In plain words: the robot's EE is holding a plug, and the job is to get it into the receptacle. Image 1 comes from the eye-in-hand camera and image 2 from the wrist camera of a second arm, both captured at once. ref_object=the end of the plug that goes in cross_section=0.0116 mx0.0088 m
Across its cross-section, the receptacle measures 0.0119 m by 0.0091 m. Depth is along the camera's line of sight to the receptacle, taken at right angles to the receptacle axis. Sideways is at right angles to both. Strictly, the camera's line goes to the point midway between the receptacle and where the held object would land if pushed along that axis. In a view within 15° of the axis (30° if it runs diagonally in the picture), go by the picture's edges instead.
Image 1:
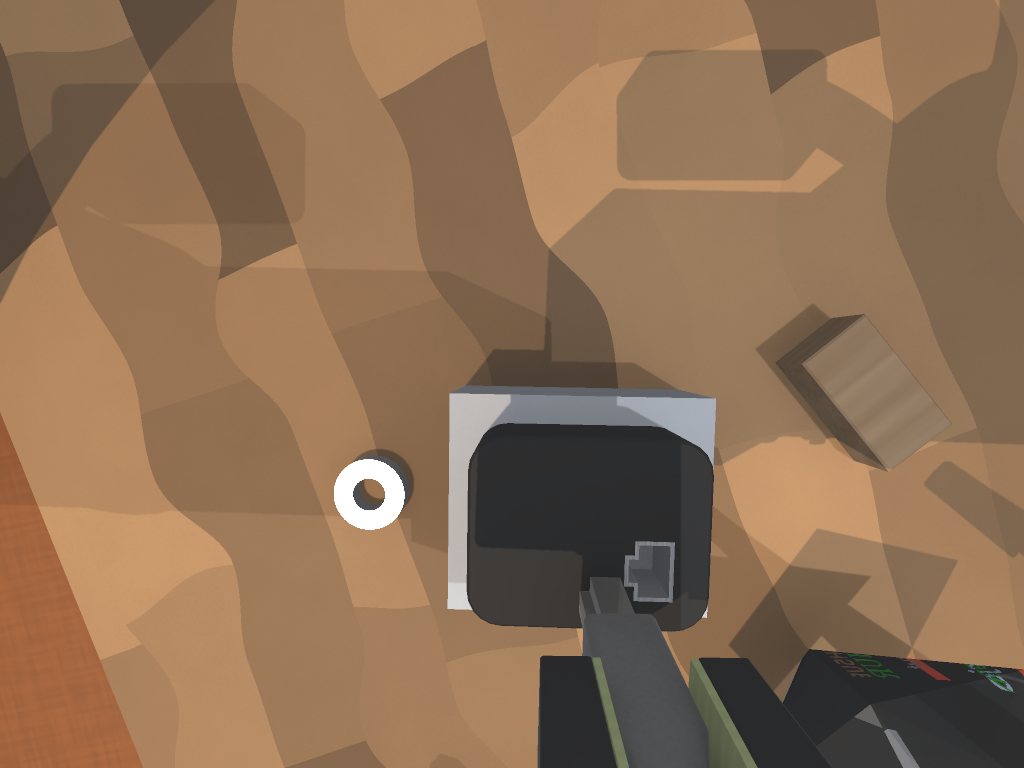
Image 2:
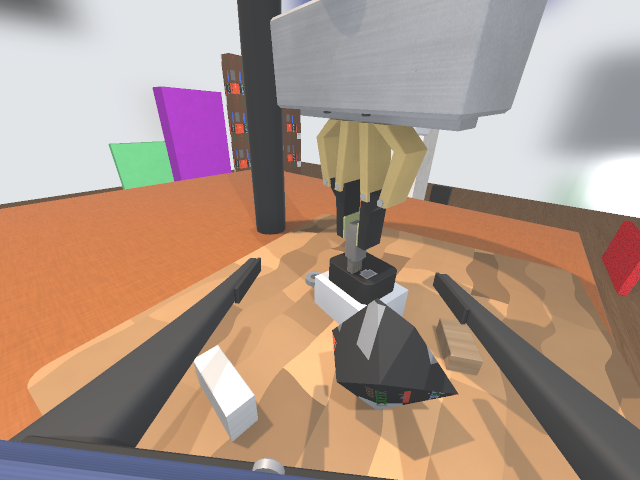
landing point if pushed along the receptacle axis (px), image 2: (354, 270)

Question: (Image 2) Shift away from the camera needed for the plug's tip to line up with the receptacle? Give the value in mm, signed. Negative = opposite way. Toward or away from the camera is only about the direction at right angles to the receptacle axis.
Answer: -2

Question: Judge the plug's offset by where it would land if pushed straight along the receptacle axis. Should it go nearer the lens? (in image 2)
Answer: Yes
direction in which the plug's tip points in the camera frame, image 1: [0.00, -0.14, 0.99]
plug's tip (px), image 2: (354, 270)
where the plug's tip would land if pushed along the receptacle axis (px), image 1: (603, 599)
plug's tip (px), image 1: (603, 600)
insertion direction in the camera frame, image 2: [-0.03, 0.90, 0.44]
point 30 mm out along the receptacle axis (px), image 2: (372, 243)
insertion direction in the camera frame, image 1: [0.03, -0.06, 1.00]

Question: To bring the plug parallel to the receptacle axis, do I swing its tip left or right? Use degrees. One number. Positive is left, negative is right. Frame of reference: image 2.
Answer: 1
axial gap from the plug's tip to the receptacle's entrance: 1 mm
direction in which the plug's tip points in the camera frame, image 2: [0.01, 0.86, 0.51]

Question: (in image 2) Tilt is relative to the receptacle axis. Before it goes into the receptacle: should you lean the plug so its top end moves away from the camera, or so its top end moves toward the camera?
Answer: away

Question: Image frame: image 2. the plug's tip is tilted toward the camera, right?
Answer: no
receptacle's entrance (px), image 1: (654, 571)
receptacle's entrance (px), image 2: (368, 274)

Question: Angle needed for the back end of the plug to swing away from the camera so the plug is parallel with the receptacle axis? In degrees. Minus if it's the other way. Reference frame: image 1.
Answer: -5

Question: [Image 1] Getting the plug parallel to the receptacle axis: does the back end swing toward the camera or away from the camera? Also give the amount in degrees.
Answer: toward, 5°
